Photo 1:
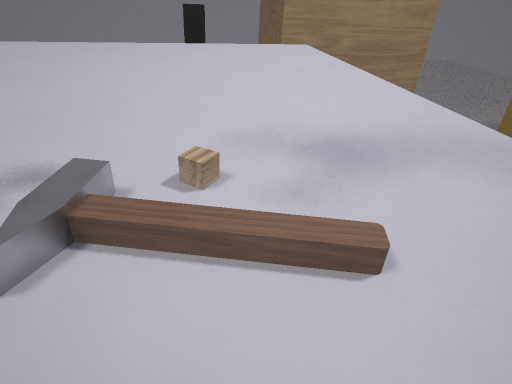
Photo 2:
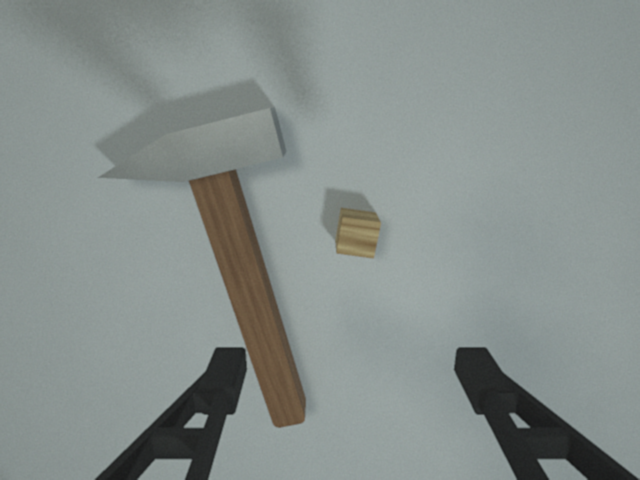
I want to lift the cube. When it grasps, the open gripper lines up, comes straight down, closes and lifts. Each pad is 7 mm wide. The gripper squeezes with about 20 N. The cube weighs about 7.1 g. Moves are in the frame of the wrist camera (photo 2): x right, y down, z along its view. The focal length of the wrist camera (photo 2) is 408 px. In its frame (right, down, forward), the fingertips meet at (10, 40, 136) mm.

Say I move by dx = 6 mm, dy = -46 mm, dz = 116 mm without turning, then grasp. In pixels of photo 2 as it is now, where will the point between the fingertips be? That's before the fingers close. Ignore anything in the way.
(346, 229)

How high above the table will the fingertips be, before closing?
10 mm

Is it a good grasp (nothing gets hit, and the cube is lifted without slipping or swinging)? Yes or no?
Yes

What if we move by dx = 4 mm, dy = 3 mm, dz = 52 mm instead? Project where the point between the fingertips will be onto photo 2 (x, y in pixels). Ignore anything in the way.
(350, 332)

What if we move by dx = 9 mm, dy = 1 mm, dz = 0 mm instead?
(378, 362)

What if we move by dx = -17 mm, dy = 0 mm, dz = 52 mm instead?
(305, 326)

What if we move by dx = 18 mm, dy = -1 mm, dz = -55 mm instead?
(460, 437)

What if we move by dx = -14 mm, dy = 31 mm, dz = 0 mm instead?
(308, 452)

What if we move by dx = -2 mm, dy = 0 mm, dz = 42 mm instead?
(338, 331)

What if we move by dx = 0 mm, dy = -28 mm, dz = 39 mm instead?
(343, 266)

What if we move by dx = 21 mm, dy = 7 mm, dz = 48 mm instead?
(389, 344)
